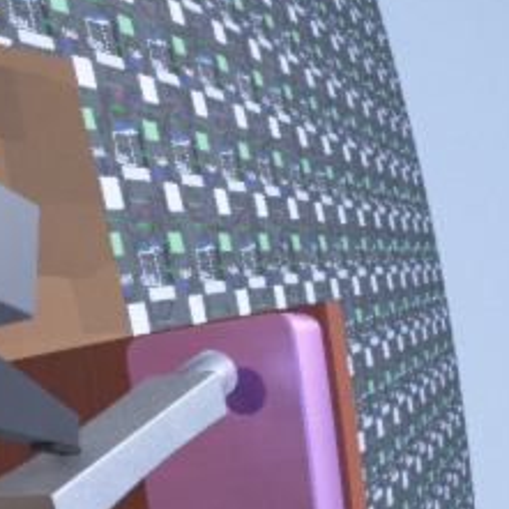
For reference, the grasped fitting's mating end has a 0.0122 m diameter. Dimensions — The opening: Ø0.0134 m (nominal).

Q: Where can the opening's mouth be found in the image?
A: [242, 392]
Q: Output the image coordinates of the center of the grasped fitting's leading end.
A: [215, 373]
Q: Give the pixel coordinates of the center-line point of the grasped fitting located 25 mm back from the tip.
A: [172, 405]
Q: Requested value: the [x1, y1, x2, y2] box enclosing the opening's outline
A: [220, 367, 264, 416]
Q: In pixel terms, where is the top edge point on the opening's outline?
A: [239, 368]
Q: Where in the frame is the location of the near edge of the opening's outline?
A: [264, 389]
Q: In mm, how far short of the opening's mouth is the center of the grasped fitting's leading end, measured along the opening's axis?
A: 23.2 mm
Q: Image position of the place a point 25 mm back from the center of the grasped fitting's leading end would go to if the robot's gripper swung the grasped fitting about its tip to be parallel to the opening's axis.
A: [166, 378]
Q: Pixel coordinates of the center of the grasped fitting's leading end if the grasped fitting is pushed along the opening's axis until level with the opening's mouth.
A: [252, 369]
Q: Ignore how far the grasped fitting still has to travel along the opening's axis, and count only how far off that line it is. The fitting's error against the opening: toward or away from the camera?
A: Toward
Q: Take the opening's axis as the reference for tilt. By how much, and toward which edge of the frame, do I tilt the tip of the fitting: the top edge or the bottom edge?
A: 14.5° toward the bottom edge
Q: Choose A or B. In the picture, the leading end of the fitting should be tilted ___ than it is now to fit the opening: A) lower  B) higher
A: A
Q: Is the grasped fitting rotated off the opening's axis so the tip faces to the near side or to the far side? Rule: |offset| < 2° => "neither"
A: neither
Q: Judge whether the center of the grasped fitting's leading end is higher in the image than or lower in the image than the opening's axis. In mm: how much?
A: Higher, 5.8 mm
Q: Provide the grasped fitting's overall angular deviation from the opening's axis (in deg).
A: 14.6°
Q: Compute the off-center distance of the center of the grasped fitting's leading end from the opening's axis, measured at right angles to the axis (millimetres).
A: 7.0 mm
